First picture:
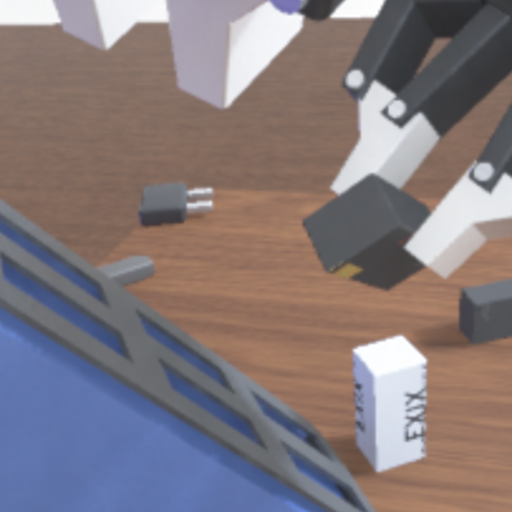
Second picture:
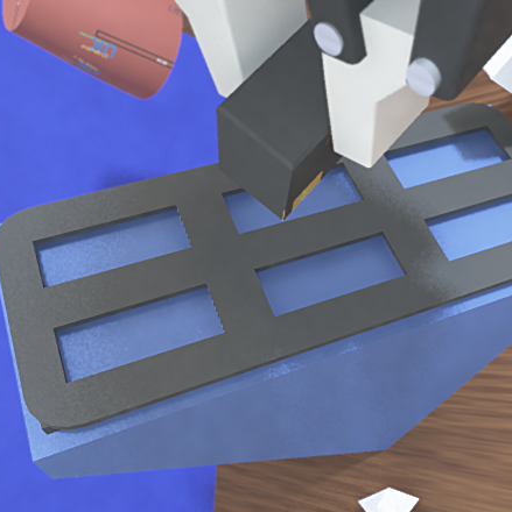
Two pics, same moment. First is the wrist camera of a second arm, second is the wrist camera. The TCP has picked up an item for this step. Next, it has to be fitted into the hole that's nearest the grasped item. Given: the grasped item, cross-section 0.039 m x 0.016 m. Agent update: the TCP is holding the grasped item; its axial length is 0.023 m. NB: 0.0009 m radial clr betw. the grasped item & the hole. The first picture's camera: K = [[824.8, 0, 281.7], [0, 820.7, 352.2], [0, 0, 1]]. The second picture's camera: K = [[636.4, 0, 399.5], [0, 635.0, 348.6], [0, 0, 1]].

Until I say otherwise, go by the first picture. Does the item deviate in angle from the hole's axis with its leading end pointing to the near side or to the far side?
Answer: Far side

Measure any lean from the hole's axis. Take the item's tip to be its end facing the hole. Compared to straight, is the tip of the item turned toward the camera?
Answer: No

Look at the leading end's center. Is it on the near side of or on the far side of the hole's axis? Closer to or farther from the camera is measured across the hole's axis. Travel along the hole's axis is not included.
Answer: Near side

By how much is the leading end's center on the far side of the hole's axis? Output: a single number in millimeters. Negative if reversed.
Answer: -9.0

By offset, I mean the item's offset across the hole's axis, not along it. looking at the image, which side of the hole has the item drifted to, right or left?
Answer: left

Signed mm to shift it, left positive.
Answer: -1.8 mm

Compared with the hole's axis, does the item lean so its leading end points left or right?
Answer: Left

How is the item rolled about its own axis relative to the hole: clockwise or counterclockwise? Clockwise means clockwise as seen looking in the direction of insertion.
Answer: Counterclockwise
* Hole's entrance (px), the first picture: (214, 405)
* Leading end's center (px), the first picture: (345, 259)
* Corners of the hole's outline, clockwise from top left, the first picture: (157, 356), (250, 419), (269, 451), (172, 388)
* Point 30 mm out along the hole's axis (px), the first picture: (284, 332)
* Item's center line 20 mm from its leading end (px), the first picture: (406, 219)
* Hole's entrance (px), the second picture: (331, 271)
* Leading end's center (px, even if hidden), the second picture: (312, 132)
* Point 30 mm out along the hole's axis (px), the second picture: (331, 198)
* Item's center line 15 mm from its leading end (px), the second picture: (321, 90)
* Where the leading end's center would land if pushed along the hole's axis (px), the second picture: (317, 294)
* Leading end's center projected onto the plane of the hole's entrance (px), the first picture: (204, 406)

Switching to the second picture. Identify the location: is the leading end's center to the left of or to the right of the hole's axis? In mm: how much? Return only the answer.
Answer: Left, 4.0 mm
